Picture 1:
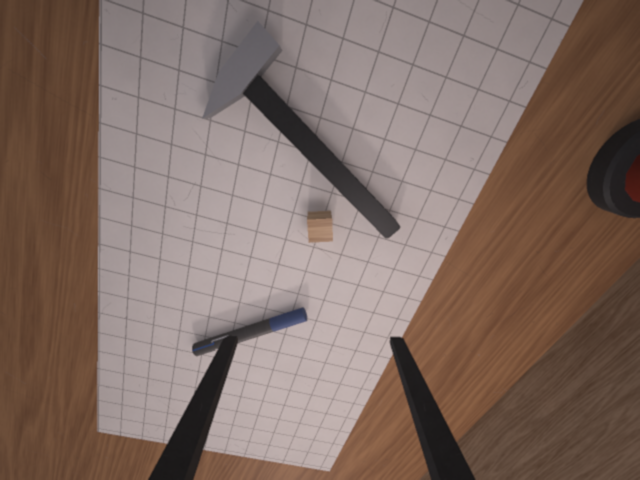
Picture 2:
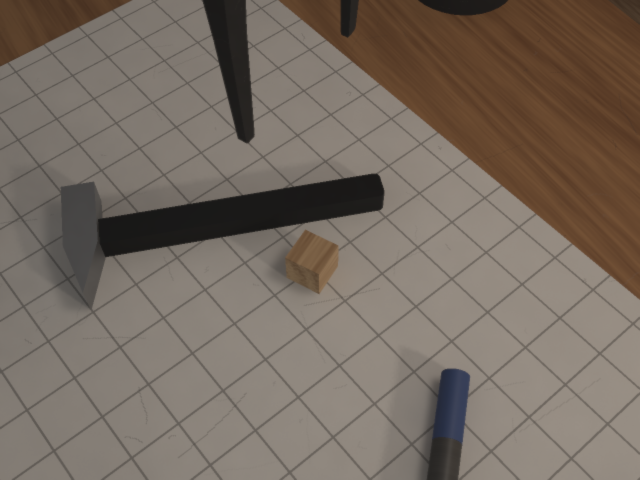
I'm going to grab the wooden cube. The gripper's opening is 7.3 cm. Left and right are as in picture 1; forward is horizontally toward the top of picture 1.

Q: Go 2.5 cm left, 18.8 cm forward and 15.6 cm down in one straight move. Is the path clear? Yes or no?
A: Yes
